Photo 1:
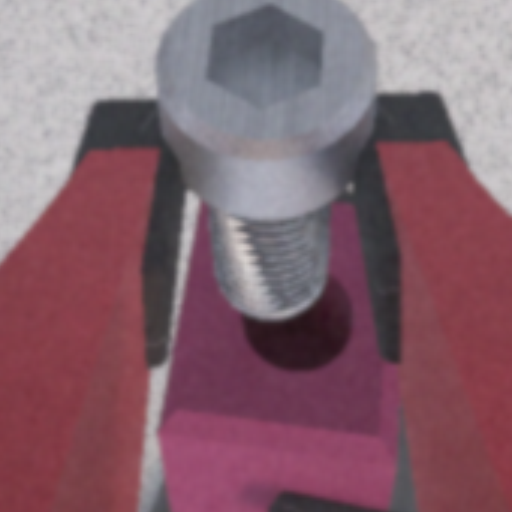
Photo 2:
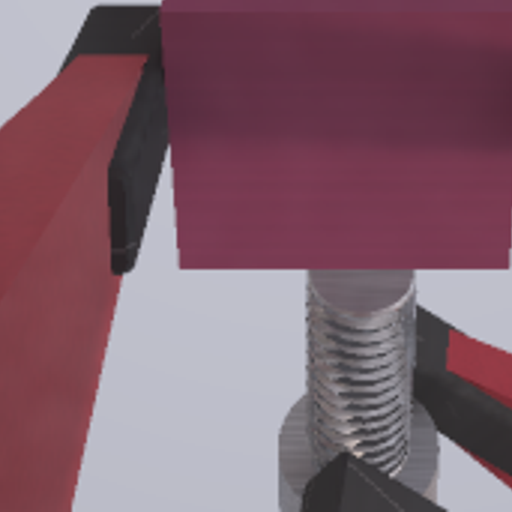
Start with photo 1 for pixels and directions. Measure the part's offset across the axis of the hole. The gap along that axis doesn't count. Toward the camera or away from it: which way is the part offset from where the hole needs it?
Toward
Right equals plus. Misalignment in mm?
-2.9 mm
